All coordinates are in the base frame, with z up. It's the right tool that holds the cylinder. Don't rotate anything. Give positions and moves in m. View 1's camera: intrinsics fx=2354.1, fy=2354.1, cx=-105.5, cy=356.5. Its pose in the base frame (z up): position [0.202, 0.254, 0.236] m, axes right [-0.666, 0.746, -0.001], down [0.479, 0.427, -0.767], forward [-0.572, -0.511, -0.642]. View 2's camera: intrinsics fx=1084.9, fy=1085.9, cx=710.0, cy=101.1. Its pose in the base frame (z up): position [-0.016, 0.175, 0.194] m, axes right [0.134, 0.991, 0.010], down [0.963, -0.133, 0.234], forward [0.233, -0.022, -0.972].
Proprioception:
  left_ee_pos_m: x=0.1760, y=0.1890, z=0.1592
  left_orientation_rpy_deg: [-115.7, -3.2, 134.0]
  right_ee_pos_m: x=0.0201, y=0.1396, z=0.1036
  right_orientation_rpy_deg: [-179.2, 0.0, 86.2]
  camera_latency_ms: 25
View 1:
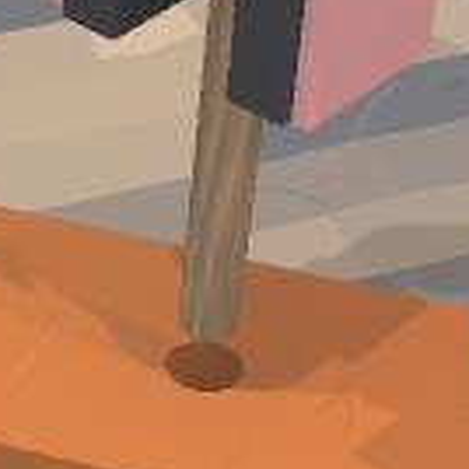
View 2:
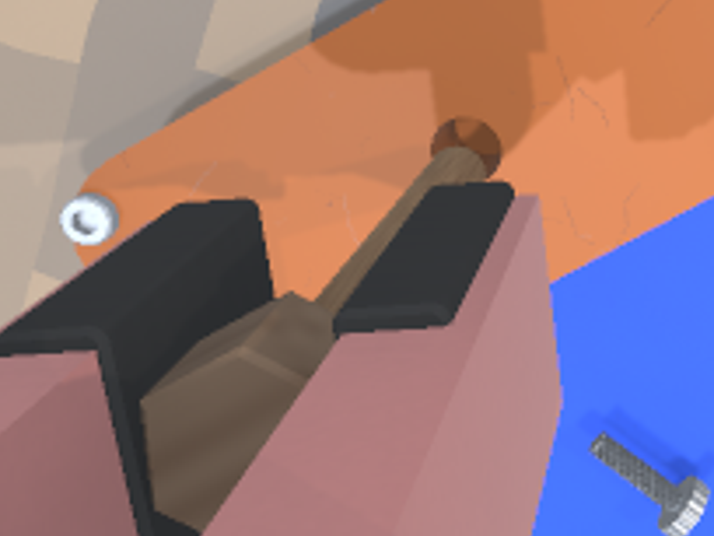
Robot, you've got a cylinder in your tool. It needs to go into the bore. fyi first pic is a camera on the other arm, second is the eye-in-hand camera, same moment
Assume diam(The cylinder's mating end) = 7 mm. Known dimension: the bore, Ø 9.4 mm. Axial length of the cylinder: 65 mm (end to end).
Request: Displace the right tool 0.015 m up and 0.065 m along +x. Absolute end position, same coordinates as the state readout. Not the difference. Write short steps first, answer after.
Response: Now at x=0.0201, y=0.1396, z=0.1036
Move by x=0.0650, y=0.0000, z=0.0150
x: 0.0201 + 0.0650 = 0.0851
y: 0.1396 + 0.0000 = 0.1396
z: 0.1036 + 0.0150 = 0.1186
Answer: x=0.0851, y=0.1396, z=0.1186
